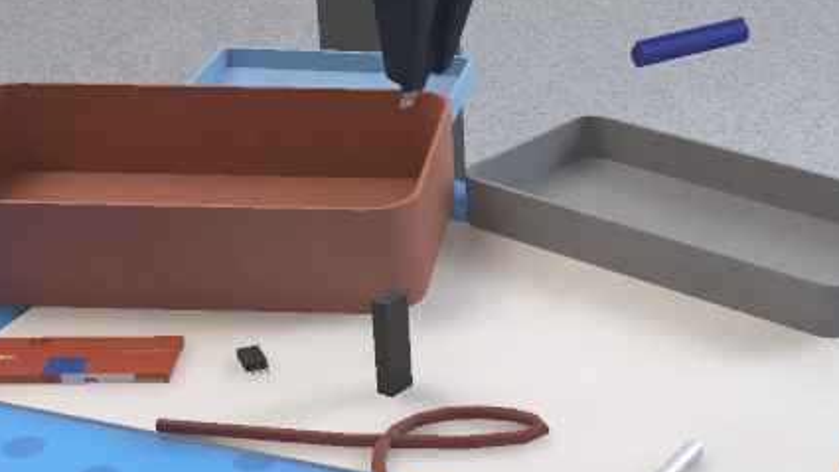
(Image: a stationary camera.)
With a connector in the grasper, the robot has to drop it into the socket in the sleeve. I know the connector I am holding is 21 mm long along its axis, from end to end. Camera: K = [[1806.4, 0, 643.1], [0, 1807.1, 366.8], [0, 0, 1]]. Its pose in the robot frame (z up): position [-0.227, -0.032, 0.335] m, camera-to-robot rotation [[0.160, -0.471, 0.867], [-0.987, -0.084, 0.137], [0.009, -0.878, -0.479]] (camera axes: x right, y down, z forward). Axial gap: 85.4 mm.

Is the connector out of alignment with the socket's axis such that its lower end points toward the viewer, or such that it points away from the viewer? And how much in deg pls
Can't tell exactly from this view: somewhere between 0.0 degrees and 33.0 degrees away. A closer look or another angle would help.
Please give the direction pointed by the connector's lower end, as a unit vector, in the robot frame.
[0.06, 0.38, -0.92]
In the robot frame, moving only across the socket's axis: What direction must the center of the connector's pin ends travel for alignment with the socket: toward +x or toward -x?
+x
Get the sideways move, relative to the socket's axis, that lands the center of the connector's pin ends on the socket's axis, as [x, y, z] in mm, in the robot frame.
[28.5, 19.1, 0.0]
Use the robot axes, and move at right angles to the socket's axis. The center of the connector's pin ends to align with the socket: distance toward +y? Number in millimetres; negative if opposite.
+19.1
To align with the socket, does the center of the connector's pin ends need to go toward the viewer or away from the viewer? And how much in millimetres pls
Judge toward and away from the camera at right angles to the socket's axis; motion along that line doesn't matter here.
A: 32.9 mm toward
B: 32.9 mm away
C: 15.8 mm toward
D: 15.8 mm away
B
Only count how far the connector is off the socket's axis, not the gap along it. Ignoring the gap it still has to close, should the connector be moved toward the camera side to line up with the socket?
No
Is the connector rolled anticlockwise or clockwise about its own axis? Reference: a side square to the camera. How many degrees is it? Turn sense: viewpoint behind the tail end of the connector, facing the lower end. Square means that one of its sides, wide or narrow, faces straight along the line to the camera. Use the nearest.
Can't tell exactly from this view: somewhere between 70.0 degrees clockwise and 19.0 degrees clockwise. A closer look or another angle would help.
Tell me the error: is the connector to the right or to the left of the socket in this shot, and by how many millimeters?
To the right, 9.6 millimeters
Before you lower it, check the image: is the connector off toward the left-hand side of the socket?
No
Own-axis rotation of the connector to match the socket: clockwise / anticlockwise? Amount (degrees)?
Can't tell exactly from this view: somewhere between 21.0 degrees clockwise and 31.0 degrees anticlockwise. A closer look or another angle would help.
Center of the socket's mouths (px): (389, 296)
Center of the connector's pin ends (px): (405, 106)
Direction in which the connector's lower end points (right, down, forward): [-0.37, 0.75, 0.55]
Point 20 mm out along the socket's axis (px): (385, 246)
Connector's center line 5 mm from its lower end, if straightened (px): (404, 92)
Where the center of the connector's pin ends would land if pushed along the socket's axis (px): (418, 336)
